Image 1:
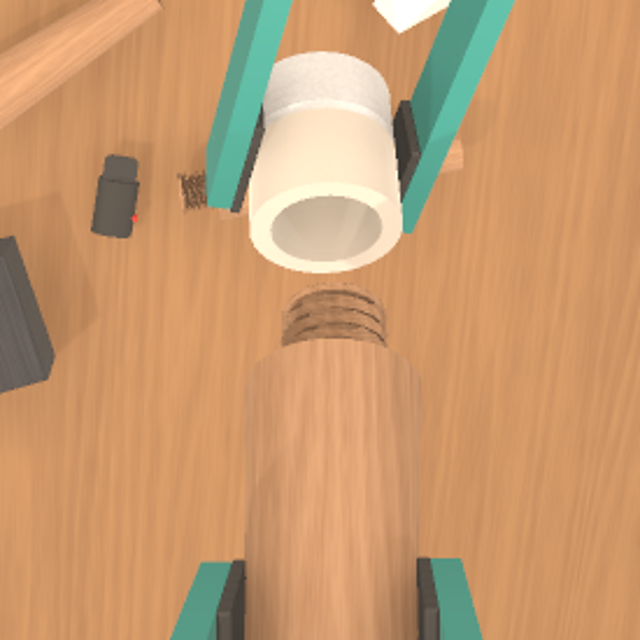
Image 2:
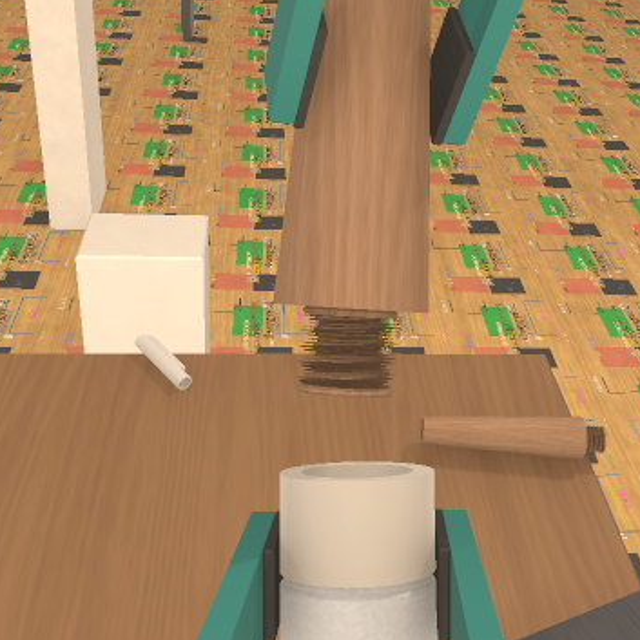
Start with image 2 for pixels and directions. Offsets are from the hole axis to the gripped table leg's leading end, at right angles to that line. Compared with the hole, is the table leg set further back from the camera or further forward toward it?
Further back
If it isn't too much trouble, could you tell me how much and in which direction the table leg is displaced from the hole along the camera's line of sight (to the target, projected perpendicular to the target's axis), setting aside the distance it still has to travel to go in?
4.5 mm away from the camera
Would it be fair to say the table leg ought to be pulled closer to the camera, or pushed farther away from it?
pulled
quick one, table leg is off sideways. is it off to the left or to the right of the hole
to the left
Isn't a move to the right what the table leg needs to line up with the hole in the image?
Yes
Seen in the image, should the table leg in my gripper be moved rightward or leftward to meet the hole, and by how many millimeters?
Rightward, 1.8 mm
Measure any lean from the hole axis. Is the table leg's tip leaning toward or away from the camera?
It's leaning away from the camera.
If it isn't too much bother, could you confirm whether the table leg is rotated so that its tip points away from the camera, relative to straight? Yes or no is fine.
Yes
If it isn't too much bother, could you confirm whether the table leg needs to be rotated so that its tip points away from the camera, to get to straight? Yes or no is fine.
No
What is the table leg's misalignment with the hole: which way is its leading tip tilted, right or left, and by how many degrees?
Left, 4 degrees
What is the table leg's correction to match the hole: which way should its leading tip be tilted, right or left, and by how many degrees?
Right, 4 degrees
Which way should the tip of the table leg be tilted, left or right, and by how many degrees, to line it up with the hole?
Right, 4 degrees
